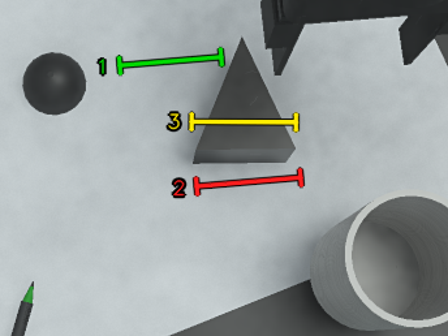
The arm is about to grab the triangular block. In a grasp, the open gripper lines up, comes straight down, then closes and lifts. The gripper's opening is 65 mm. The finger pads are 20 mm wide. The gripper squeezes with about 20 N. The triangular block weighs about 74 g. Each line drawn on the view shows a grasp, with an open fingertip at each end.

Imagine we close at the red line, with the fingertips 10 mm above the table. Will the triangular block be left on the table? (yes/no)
yes
